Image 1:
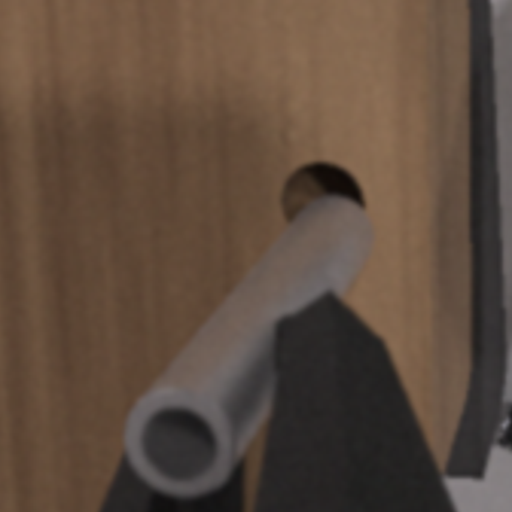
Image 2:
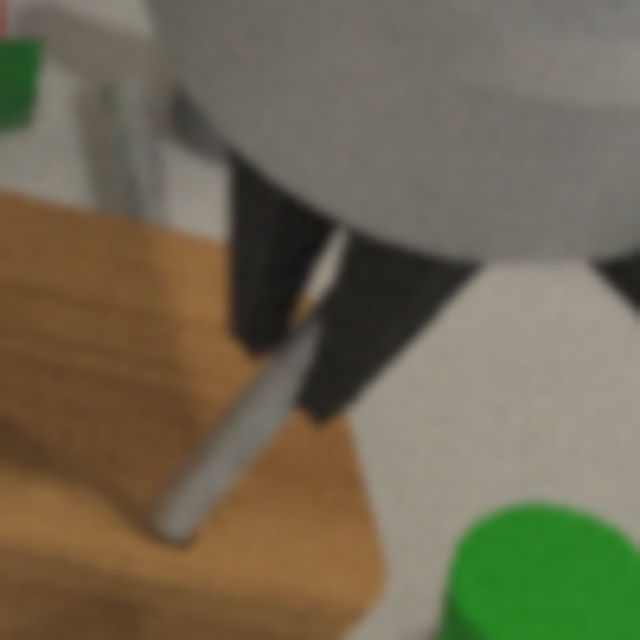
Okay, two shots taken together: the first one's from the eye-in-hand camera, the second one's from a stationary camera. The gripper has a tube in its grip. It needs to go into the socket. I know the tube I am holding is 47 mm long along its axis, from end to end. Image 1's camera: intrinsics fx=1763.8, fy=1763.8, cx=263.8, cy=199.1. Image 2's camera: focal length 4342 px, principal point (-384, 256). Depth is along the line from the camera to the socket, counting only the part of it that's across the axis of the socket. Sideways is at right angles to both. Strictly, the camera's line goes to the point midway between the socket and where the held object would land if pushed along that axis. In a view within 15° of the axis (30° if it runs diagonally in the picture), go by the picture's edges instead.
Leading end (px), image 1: (333, 235)
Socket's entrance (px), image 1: (322, 202)
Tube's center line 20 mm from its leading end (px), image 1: (281, 306)
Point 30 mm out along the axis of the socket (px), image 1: (240, 323)
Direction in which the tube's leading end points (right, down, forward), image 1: [0.23, -0.24, 0.94]
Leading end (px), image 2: (169, 519)
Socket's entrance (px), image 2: (172, 526)
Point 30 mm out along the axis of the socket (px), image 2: (284, 381)
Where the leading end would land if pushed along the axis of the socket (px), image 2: (159, 532)
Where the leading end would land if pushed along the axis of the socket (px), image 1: (339, 226)
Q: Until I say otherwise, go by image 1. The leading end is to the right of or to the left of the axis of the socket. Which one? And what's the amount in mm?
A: 1.5 mm right
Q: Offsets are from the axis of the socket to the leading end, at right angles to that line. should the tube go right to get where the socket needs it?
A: no
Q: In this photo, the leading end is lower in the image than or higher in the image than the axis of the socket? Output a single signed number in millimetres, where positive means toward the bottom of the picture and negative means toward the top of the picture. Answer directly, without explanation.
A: 2.0
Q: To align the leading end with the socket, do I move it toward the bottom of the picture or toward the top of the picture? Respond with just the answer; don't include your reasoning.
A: Up
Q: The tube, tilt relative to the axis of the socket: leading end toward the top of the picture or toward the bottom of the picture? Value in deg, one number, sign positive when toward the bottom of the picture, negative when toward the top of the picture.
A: 2.2
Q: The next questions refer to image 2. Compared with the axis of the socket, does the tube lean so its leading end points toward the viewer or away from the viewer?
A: Toward
